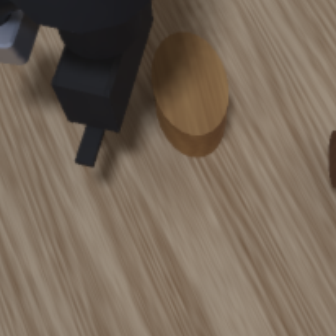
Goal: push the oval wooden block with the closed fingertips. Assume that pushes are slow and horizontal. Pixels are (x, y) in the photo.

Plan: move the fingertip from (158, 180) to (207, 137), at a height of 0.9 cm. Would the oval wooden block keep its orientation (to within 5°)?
No
